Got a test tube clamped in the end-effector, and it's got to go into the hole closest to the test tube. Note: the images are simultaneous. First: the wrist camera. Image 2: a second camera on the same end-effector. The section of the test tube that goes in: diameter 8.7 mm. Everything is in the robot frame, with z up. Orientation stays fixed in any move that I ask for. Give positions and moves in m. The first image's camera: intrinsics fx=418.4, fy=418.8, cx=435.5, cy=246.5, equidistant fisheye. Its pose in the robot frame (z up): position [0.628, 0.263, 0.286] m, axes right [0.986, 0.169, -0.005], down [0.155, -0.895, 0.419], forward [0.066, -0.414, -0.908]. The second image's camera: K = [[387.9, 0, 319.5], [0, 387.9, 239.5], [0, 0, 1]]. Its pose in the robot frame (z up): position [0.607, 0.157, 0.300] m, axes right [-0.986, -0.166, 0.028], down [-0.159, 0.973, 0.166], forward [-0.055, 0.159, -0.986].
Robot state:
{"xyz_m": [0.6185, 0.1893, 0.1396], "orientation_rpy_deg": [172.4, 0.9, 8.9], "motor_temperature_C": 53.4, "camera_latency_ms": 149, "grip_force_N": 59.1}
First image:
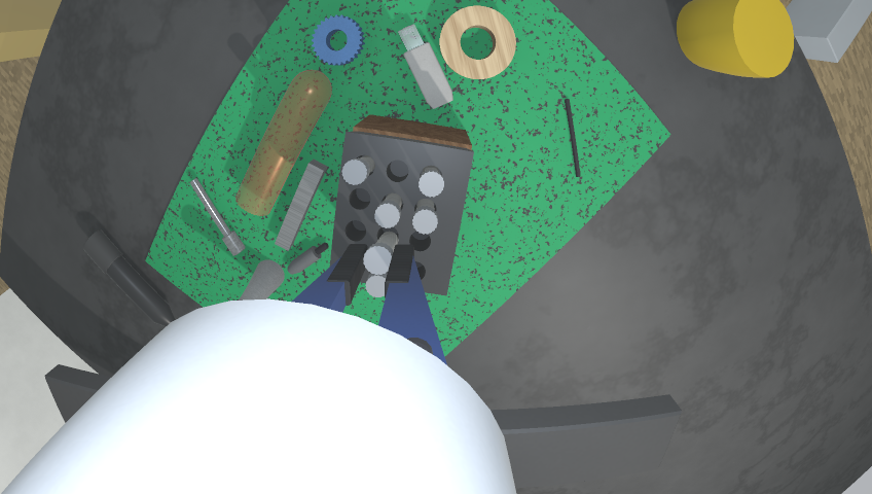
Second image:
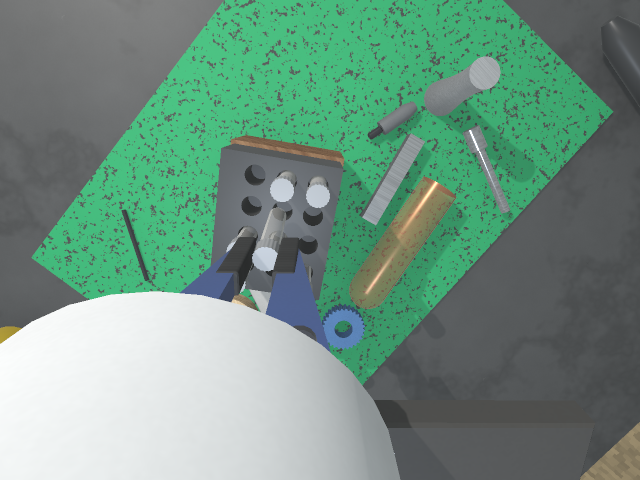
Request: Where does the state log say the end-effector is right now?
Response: [0.6185, 0.1893, 0.1396]
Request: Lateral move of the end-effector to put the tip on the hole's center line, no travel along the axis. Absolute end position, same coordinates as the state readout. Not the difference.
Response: [0.6170, 0.1889, 0.1397]
